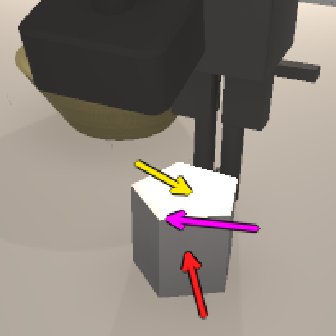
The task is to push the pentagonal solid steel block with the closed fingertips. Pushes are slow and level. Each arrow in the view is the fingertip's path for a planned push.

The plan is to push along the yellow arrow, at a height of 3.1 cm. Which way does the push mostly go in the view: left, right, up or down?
right

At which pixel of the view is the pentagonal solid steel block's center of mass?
(186, 230)

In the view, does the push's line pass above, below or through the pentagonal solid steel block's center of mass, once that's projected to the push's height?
Above it

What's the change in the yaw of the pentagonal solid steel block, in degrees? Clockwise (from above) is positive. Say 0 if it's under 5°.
27
